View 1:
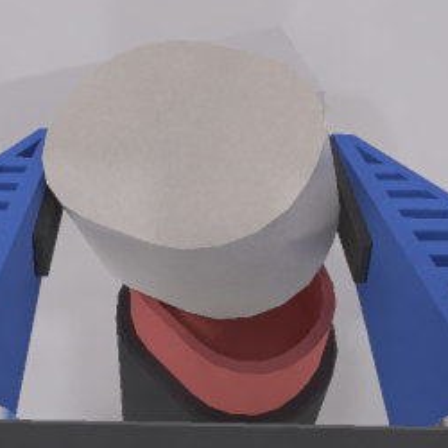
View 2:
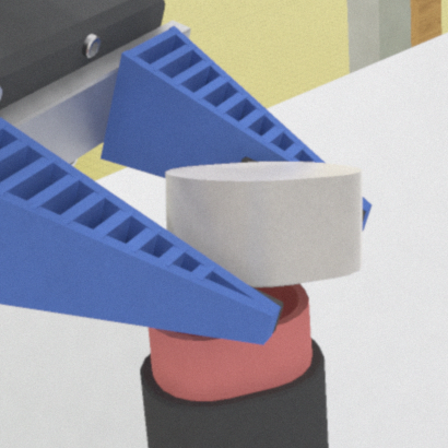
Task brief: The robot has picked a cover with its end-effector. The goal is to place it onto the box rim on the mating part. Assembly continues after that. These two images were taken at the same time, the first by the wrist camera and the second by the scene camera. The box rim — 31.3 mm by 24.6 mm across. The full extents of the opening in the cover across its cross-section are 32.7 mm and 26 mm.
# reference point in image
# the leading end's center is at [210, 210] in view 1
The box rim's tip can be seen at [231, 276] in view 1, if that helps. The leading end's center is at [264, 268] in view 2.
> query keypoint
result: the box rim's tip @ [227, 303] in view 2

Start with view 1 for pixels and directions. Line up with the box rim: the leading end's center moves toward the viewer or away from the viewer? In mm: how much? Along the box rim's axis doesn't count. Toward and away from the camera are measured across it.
toward, 6.4 mm

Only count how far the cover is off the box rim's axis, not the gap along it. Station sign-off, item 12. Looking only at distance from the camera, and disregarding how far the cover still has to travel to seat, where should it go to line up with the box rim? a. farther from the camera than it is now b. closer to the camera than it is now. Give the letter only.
b

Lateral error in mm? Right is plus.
-4.1 mm

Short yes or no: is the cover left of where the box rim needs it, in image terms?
Yes

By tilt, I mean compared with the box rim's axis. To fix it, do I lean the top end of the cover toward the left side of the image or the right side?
Right side

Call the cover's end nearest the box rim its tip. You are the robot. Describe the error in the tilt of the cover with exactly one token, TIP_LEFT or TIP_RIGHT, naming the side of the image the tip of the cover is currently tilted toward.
TIP_RIGHT

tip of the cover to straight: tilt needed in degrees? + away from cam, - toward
-6°

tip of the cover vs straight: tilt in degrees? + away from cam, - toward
+6°

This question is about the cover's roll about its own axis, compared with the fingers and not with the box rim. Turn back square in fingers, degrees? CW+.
-29°

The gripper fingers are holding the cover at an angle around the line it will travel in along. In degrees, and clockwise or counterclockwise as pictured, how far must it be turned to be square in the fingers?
29 degrees, counterclockwise

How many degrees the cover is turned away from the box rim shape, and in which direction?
16° counterclockwise
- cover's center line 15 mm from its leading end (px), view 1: [185, 150]
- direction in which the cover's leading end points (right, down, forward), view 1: [0.26, 0.63, 0.73]
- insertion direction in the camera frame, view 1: [-0.02, 0.70, 0.71]
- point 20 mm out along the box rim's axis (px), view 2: [220, 208]
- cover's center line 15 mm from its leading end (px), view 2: [264, 190]
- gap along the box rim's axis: 7.0 mm
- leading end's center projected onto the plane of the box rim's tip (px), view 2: [266, 301]
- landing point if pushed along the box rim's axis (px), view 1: [207, 237]

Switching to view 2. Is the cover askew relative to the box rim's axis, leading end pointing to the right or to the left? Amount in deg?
left, 4 degrees

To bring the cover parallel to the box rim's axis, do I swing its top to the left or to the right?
left
